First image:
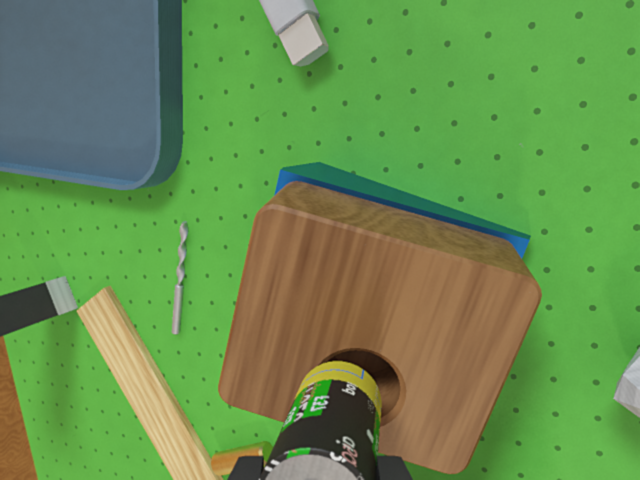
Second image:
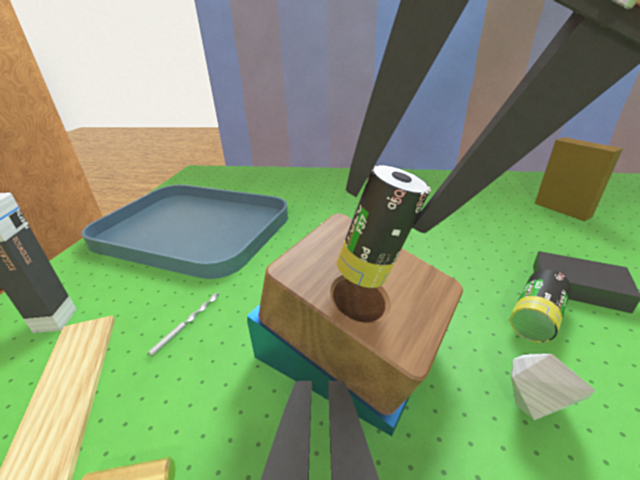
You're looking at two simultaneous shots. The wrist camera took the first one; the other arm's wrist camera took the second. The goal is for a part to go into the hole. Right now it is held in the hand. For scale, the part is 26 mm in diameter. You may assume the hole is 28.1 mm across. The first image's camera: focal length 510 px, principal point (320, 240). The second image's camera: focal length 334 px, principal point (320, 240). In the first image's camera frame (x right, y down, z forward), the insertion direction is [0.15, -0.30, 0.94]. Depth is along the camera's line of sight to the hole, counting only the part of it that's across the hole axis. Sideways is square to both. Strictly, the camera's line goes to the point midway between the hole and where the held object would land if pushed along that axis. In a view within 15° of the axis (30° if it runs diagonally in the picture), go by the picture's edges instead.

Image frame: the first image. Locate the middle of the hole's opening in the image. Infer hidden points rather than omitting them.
(358, 390)

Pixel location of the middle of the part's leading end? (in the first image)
(339, 400)

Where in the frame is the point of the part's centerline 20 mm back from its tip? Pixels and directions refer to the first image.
(331, 433)

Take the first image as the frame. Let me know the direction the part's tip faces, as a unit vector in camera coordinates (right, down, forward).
[0.15, -0.14, 0.98]

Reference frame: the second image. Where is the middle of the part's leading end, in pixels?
(361, 270)

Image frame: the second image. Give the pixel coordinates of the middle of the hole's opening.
(360, 296)

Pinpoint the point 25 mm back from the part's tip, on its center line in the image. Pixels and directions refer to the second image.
(379, 228)

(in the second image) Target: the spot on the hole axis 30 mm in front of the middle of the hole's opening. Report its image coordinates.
(380, 255)

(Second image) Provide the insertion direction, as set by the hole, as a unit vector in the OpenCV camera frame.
[-0.22, 0.73, 0.65]

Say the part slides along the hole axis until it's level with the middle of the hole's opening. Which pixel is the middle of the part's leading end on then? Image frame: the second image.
(353, 287)

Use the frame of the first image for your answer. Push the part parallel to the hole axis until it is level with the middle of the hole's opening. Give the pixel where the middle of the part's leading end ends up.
(343, 377)

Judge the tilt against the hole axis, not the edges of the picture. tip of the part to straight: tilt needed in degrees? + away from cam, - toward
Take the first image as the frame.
-9°

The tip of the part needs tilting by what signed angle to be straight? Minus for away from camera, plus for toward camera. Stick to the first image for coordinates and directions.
+9°

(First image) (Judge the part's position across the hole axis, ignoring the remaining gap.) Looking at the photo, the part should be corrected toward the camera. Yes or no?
No

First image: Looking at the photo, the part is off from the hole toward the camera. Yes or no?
Yes

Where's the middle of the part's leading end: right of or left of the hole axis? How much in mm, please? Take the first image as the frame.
5.4 mm left

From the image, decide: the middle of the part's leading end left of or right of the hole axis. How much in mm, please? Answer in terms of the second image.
5.2 mm left

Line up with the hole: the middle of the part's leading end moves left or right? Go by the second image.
right
